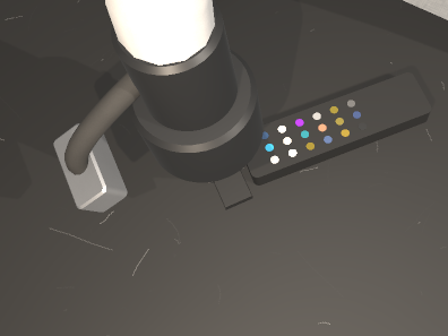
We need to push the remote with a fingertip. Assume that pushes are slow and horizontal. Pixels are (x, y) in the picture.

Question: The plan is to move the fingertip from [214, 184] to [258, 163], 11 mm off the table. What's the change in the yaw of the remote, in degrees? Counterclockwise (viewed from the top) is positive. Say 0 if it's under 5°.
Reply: 0
